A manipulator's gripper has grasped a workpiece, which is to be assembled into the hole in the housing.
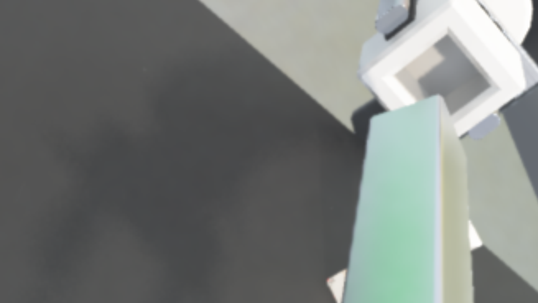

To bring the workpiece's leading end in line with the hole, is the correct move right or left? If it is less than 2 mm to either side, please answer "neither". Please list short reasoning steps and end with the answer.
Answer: Tip at [418, 139], hole at [441, 83]
Gap along the axis ≈ 29.4 mm
Pushed straight in, it lands at [420, 96]
Its miss has a component of 20.8 px left
Scale that way ≈ 3.49 px/mm
Offset = 20.8 / 3.49 = 6.0 mm
=> right
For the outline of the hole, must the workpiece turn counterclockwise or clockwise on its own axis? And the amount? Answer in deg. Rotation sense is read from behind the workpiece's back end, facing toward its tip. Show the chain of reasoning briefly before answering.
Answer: Across its tip, its midline runs from [382, 151] to [454, 127]
Matched to the hole, that would run from [389, 160] to [448, 117]
So it's rolled about 19° clockwise
=> counterclockwise, 19°
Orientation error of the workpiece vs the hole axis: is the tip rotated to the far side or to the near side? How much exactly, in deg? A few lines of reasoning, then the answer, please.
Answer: If it were straight, the workpiece would be seen about 25° from end-on
It's seen about 25° from end-on
Its back end leans 25 - 25 = 0°
=> 0°
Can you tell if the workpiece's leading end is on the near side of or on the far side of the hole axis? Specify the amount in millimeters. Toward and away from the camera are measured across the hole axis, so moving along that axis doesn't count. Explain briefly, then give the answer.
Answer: Tip at [418, 139], hole at [441, 83]
Gap along the axis ≈ 29.4 mm
Pushed straight in, it lands at [420, 96]
Its miss has a component of 13.6 px to the far side
Scale that way ≈ 3.25 px/mm
Offset = 13.6 / 3.25 = 4.2 mm
=> far side, 4.2 mm
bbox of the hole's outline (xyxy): [391, 35, 491, 129]
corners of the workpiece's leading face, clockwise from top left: [368, 118], [441, 93], [467, 159], [396, 183]
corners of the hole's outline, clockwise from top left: [391, 78], [447, 35], [491, 88], [436, 129]
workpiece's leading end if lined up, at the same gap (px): [441, 125]
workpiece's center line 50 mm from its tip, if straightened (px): [413, 235]
